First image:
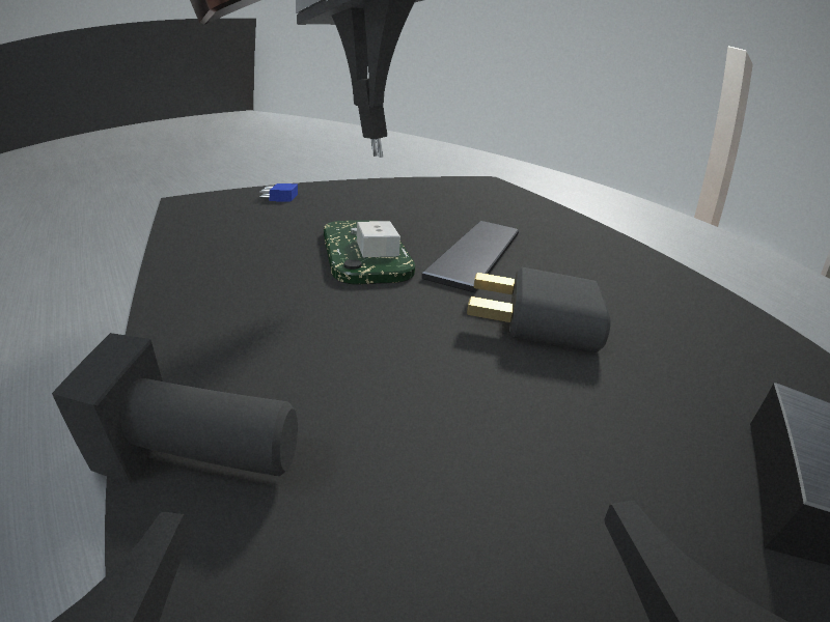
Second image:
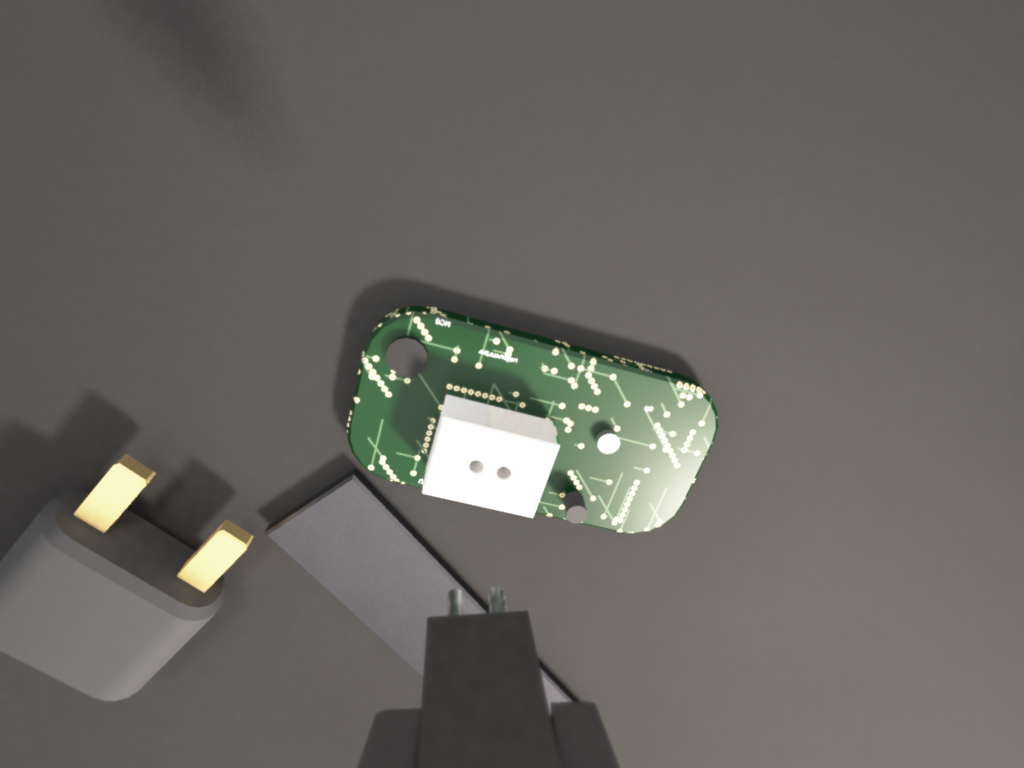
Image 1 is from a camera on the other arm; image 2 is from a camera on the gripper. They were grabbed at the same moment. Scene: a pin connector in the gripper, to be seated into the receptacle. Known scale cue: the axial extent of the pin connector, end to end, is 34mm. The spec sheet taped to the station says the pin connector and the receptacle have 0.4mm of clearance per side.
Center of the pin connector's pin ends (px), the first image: [378, 156]
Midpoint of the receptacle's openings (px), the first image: [377, 228]
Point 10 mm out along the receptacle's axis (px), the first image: [378, 207]
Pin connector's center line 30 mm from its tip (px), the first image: [367, 87]
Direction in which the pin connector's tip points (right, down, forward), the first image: [0.12, 0.84, 0.53]
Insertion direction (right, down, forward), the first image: [-0.08, 0.87, 0.49]
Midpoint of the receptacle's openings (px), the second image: [489, 470]
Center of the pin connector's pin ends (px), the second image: [475, 594]
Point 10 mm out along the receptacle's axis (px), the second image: [490, 503]
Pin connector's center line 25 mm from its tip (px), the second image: [486, 754]
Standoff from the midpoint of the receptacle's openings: 33.4 mm
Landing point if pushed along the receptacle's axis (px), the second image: [479, 457]
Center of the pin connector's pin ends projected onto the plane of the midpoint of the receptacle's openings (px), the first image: [374, 230]
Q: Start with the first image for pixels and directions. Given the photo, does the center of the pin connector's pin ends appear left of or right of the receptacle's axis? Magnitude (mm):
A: Left, 1.5 mm
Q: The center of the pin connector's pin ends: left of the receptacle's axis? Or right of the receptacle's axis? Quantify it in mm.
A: Left, 1.5 mm
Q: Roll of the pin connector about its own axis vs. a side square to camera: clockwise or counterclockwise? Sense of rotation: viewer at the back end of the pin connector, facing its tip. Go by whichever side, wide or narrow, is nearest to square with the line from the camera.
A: Counterclockwise
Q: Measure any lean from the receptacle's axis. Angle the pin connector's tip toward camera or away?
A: toward
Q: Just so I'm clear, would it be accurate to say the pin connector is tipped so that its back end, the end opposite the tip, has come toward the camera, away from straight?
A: Yes
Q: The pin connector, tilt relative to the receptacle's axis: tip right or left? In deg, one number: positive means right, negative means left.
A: 12
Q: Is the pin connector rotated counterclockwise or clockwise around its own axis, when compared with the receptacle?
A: Counterclockwise
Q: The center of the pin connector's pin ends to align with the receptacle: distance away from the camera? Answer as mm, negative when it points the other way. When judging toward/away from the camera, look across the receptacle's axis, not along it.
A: 2.9
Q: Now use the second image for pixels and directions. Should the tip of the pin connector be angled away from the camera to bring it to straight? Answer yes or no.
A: no
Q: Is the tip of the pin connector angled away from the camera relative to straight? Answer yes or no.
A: yes
